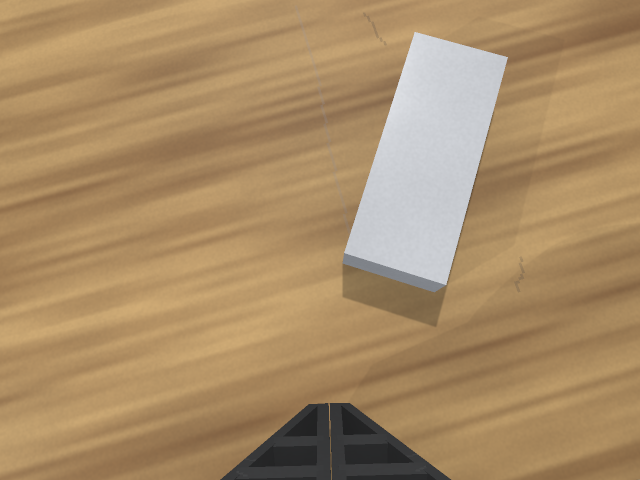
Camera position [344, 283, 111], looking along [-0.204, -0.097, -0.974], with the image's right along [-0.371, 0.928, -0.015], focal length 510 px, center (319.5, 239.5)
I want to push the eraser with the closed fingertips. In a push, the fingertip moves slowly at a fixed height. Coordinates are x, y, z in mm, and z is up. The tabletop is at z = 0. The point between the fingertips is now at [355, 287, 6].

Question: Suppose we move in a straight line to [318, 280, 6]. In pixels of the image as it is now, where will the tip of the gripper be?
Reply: [360, 235]

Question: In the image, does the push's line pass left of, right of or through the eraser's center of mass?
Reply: Left of it

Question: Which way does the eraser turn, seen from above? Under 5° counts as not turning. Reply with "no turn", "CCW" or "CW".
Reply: CW
